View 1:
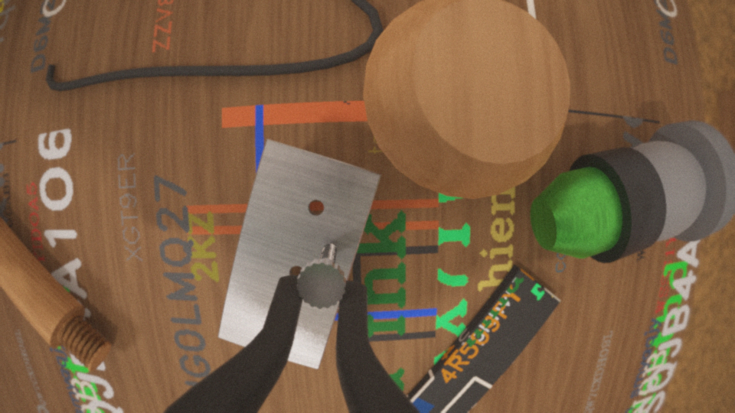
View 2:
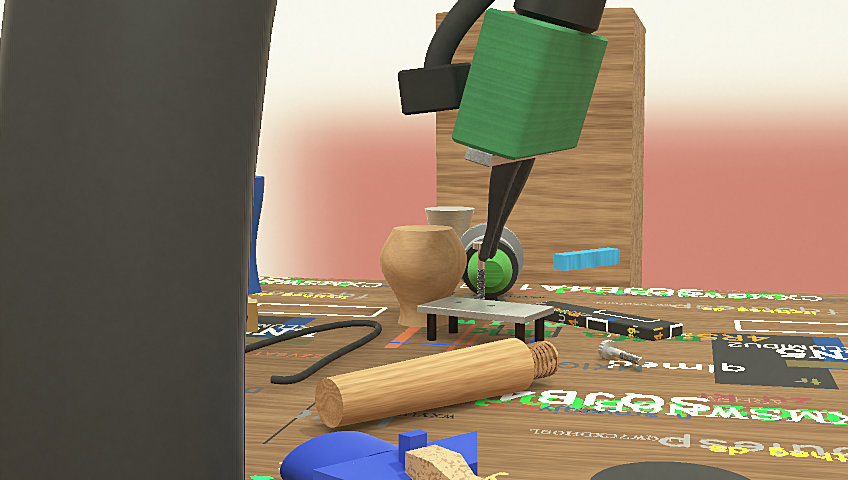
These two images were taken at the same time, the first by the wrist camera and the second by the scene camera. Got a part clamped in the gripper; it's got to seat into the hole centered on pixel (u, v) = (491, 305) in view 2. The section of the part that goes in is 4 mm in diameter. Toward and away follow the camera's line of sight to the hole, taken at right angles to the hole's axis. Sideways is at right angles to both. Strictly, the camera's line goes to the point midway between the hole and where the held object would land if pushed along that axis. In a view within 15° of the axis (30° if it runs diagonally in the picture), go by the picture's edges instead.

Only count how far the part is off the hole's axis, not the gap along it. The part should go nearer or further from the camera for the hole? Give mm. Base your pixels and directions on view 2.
Nearer, 10.8 mm.
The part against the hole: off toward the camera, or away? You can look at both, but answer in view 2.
away
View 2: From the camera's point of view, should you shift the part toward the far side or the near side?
The near side
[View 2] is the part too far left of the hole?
yes
